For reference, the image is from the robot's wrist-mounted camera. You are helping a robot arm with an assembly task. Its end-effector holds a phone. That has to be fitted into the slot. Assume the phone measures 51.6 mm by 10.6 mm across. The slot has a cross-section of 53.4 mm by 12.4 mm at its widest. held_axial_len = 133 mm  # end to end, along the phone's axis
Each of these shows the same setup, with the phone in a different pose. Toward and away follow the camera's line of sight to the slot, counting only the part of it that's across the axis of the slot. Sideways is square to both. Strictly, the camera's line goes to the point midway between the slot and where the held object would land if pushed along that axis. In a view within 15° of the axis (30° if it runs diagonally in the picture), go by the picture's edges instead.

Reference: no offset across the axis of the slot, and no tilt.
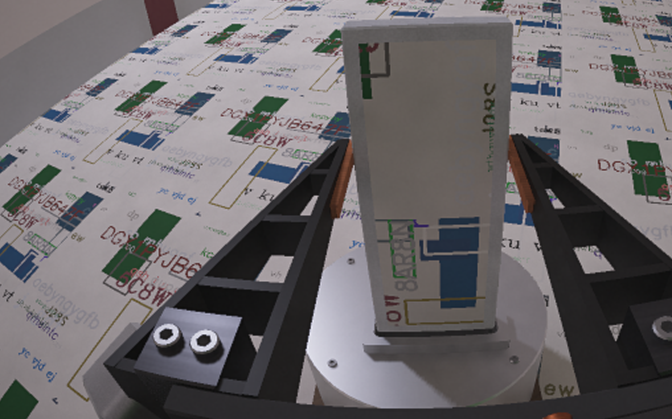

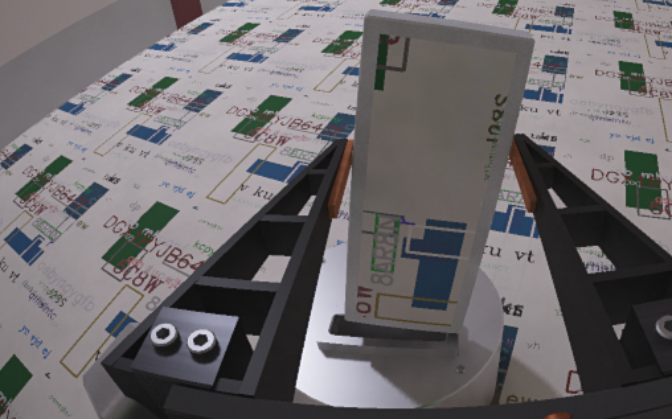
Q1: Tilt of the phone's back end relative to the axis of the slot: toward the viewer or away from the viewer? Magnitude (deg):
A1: 2° toward
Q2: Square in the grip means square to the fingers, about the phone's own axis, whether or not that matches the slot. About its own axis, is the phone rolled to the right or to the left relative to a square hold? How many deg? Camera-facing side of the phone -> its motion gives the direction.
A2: 2° left
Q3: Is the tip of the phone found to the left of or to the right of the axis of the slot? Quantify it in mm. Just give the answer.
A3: 7.2 mm right
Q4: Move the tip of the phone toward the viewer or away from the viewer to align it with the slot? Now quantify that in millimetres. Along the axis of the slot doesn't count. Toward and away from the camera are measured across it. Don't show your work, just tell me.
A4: 2.0 mm away
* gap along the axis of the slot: 6.9 mm

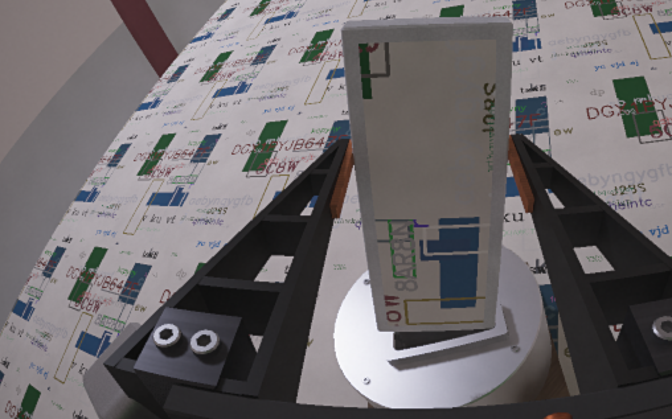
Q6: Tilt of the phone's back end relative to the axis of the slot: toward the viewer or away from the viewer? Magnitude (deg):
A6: 2° away
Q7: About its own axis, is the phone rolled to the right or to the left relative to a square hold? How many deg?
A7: 0°
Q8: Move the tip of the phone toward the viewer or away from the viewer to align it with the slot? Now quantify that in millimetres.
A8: 16.0 mm away
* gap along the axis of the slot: 31.5 mm

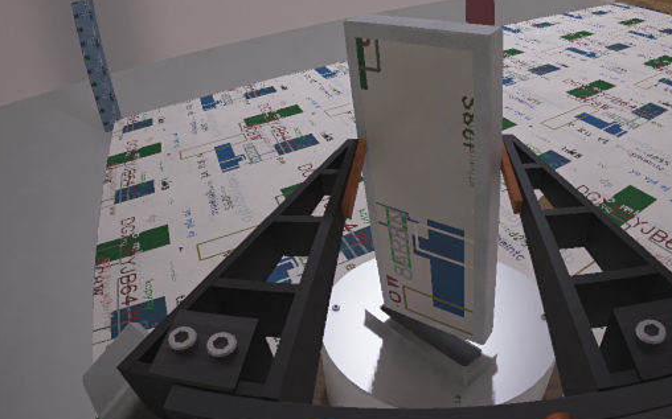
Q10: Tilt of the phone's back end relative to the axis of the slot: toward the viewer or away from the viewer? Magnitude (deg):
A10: 8° toward
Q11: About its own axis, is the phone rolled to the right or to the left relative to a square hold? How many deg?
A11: 31° left
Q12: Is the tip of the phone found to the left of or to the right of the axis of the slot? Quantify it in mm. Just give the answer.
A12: 3.2 mm right
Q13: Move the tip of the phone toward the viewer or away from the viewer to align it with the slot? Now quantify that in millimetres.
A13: 0.3 mm toward
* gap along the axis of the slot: 7.3 mm
